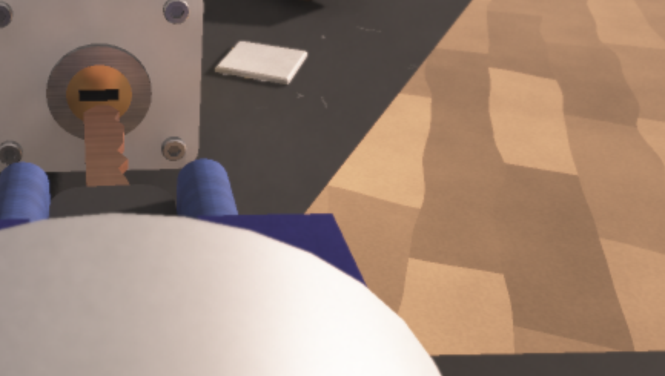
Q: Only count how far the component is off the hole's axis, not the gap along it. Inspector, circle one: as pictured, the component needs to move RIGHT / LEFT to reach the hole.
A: Left
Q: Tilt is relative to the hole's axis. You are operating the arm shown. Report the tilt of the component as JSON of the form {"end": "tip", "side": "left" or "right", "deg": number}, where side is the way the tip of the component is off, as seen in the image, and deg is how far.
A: {"end": "tip", "side": "left", "deg": 2}
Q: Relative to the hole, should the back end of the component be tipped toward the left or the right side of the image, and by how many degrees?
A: Toward the left side, 2 degrees
